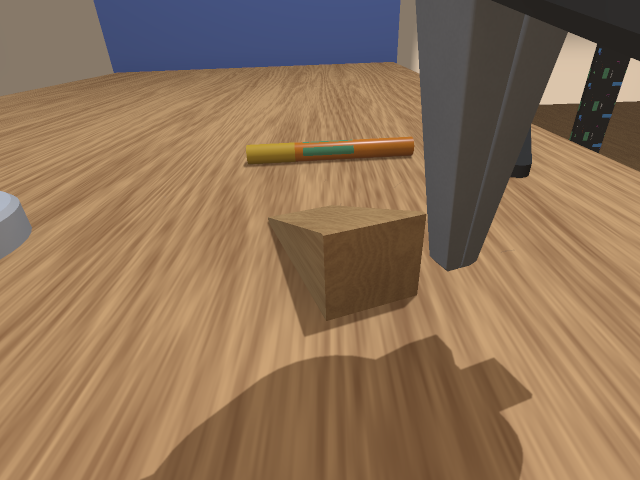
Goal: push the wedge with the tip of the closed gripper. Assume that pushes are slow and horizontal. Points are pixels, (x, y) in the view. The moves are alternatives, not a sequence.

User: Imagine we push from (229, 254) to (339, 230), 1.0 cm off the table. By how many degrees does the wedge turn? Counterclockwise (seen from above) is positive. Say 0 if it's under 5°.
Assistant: -37

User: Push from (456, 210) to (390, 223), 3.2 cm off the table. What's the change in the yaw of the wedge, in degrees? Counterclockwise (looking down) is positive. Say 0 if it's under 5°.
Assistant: -15

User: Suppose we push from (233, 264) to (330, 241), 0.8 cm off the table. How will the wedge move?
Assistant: It slides, and turns clockwise by about 20° (seen from above).

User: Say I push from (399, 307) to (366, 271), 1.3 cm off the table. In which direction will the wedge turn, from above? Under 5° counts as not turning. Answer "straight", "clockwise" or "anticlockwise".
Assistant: straight

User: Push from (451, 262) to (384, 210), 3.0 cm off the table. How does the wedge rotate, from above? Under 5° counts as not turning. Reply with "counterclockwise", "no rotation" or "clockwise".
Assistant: counterclockwise

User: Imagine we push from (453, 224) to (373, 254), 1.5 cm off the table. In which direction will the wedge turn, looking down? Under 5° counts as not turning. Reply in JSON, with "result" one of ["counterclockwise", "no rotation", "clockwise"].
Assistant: {"result": "clockwise"}
